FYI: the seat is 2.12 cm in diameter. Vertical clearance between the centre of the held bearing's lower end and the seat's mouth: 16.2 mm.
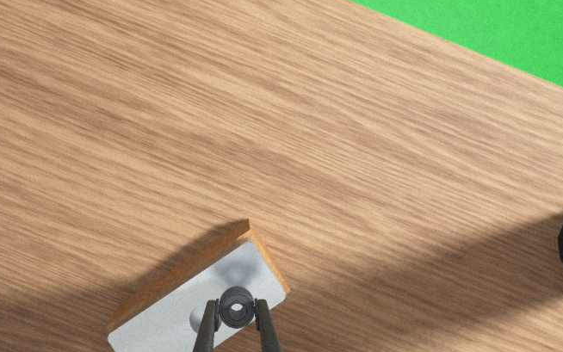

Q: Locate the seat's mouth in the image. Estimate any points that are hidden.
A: (205, 319)

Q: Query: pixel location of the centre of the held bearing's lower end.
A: (236, 303)

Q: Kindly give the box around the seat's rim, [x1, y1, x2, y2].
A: [189, 302, 221, 335]

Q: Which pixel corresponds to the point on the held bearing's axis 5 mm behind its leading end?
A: (236, 308)

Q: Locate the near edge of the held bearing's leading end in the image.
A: (237, 286)

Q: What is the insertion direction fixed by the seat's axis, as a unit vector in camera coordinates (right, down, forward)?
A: [-0.02, 0.02, 1.00]

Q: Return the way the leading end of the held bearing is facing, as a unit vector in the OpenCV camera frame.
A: [-0.03, 0.03, 1.00]

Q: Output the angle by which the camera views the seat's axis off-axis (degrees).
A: 32

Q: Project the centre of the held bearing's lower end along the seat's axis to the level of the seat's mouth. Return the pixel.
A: (236, 289)

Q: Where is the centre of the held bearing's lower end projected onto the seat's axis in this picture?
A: (203, 336)

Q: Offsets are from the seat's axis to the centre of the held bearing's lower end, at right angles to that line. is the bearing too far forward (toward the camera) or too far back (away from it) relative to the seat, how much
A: too far forward, 20 mm

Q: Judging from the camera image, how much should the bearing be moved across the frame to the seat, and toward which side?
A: 19 mm toward the left

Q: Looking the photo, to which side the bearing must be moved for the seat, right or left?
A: Left
